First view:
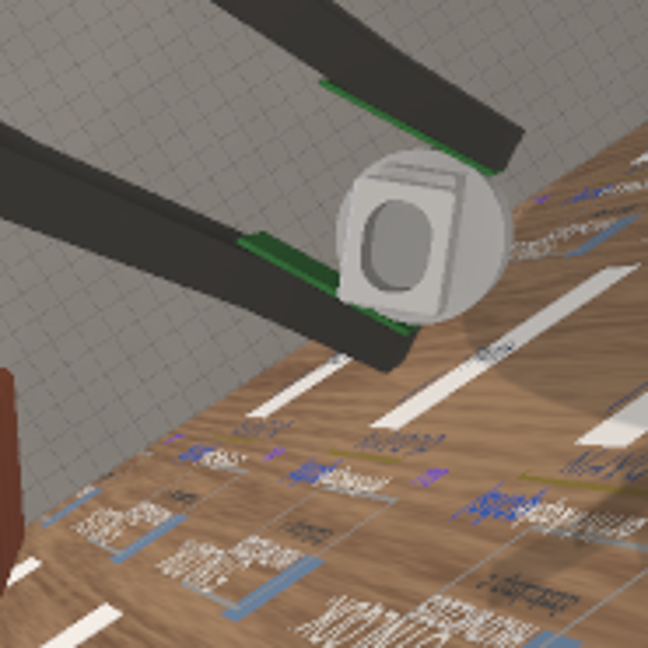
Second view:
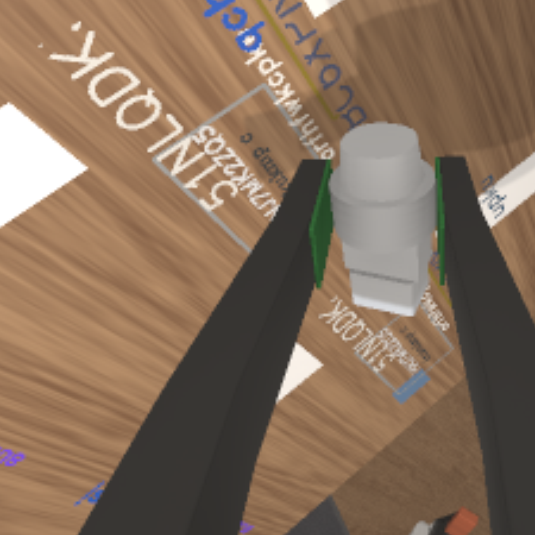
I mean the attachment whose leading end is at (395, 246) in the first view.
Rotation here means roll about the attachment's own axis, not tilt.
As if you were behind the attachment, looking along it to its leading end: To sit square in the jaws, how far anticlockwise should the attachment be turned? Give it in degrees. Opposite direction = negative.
19
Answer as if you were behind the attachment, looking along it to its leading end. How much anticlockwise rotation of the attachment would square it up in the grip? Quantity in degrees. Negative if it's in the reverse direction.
19
